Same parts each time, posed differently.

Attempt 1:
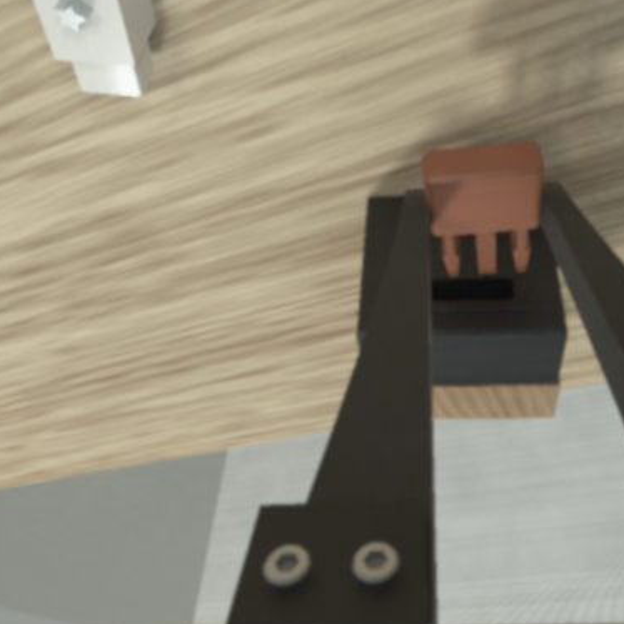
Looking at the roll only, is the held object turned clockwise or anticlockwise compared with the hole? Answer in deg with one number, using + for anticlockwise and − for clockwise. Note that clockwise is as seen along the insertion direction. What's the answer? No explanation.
2

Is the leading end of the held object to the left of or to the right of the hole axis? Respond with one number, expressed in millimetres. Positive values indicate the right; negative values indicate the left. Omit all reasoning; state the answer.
3.9

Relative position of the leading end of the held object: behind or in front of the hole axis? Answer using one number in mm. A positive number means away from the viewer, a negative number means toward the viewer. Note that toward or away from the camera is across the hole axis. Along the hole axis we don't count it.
4.4

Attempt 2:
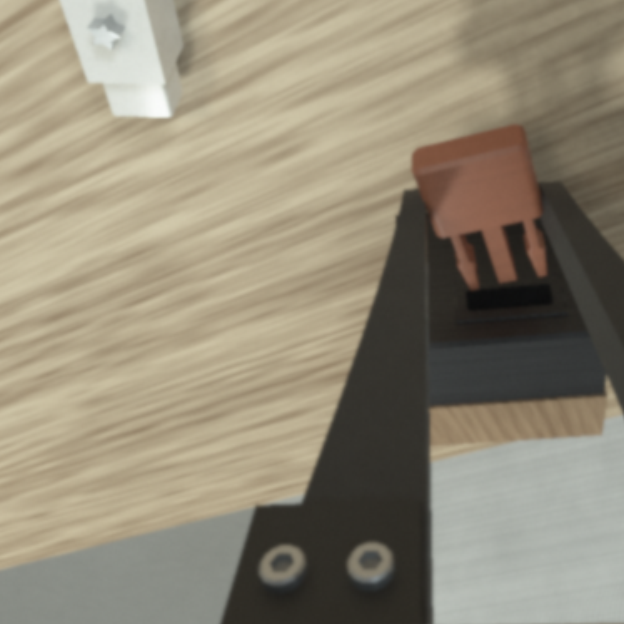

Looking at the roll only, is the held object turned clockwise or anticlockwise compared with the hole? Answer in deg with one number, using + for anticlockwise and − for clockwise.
0

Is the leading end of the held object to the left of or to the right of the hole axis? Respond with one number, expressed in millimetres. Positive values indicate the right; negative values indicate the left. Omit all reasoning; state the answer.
-0.2

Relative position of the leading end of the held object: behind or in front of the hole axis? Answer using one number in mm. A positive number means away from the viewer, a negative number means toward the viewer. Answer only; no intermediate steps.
2.9

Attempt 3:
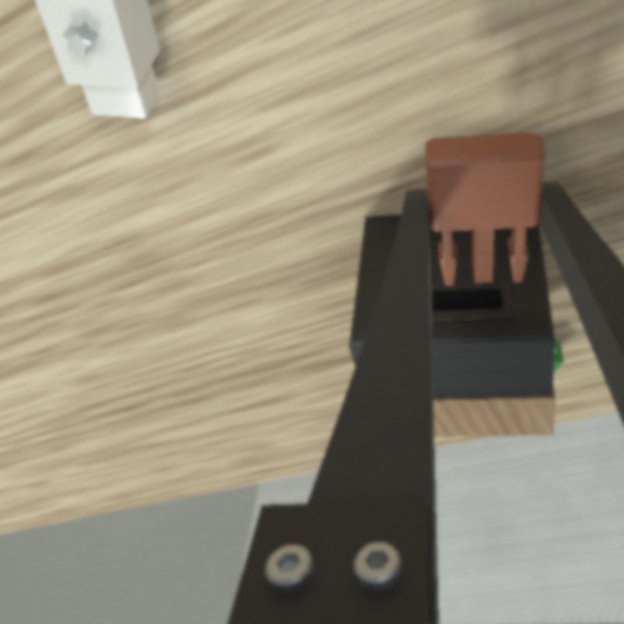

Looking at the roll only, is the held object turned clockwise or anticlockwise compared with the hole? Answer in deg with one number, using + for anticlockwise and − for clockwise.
3

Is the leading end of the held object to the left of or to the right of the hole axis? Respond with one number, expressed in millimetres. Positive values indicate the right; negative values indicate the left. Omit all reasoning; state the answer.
6.3

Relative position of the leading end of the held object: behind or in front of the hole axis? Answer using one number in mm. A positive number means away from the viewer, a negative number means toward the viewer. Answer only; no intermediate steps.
-0.9

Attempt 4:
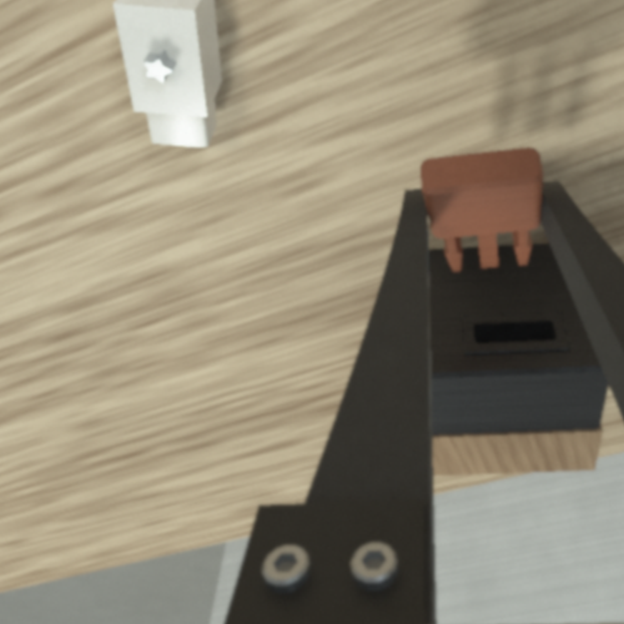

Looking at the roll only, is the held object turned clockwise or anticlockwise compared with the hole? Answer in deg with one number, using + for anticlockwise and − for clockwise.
0

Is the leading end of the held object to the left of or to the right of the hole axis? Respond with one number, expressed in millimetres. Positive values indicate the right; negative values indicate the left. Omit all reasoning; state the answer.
-7.7

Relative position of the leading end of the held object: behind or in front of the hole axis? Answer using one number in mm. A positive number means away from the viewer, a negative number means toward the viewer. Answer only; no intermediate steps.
7.6

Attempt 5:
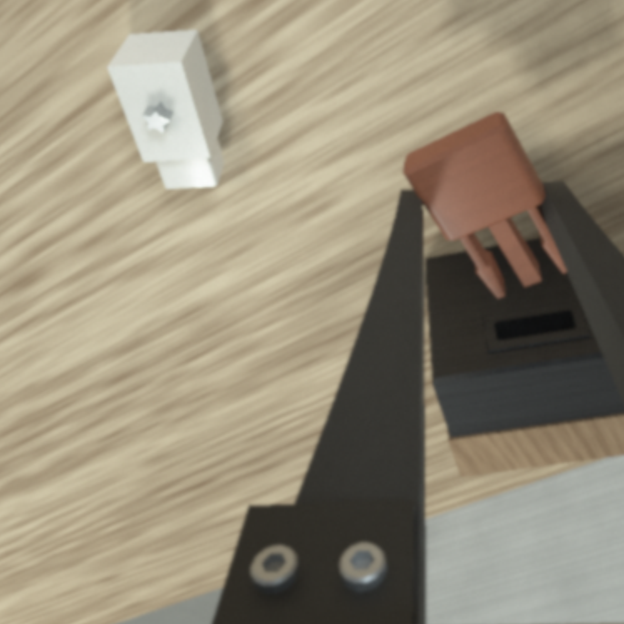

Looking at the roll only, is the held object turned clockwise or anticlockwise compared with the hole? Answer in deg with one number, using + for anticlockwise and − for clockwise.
-2

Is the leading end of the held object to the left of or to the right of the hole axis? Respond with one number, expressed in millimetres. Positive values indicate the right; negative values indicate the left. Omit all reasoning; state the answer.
1.5

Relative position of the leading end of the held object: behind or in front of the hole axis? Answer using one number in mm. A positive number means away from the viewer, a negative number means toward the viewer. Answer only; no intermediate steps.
-5.8

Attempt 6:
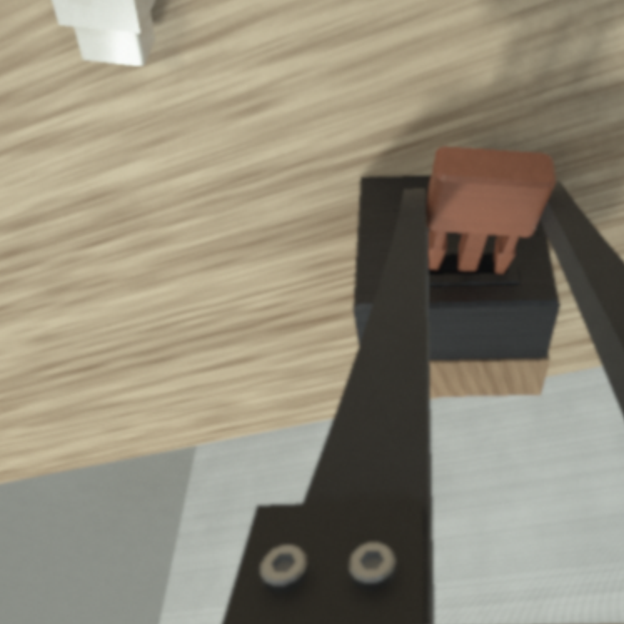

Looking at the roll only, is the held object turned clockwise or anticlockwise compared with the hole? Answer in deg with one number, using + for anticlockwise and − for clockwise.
-2

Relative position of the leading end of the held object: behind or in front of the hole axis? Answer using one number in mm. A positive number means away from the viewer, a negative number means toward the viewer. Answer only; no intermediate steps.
-1.9

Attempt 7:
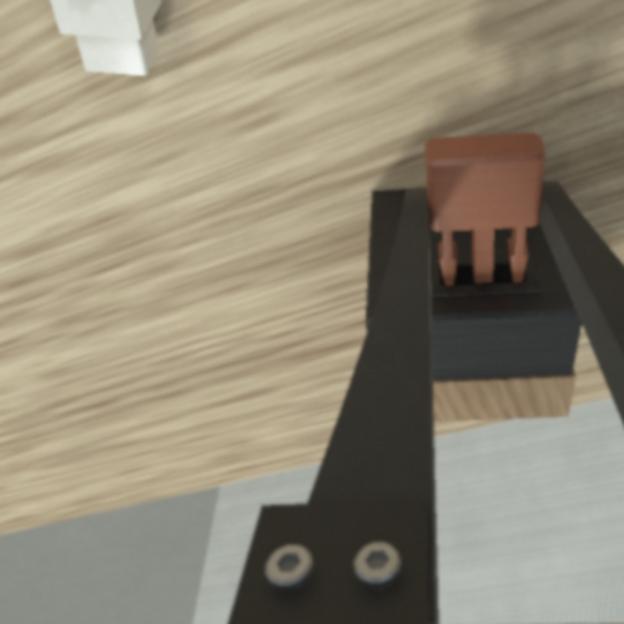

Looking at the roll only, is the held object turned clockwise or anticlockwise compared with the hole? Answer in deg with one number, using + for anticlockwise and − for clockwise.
0

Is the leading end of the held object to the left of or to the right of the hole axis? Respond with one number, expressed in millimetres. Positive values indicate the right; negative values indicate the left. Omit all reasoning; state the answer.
0.0

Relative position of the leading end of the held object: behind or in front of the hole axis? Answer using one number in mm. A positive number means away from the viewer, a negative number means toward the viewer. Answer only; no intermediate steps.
0.0

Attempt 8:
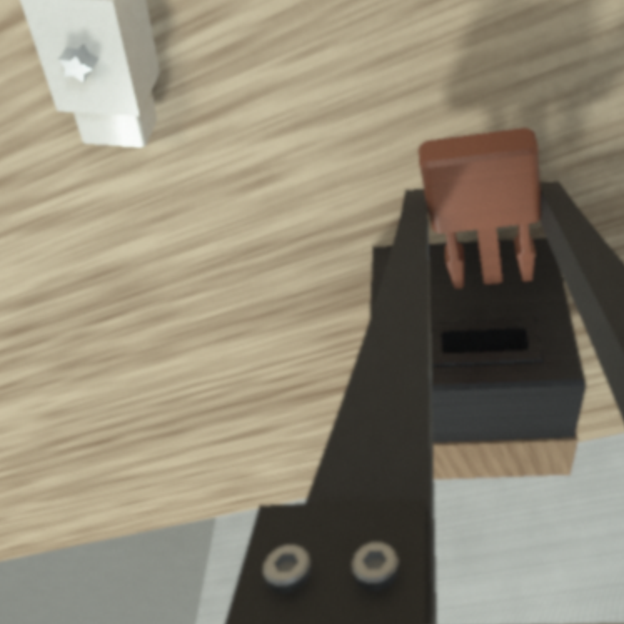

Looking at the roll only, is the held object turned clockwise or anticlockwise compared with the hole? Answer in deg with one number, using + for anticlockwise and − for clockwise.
0

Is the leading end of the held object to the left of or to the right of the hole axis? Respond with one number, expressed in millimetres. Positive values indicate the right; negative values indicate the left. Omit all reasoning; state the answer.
1.6

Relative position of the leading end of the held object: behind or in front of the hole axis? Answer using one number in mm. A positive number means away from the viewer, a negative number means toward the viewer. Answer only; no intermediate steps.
12.5
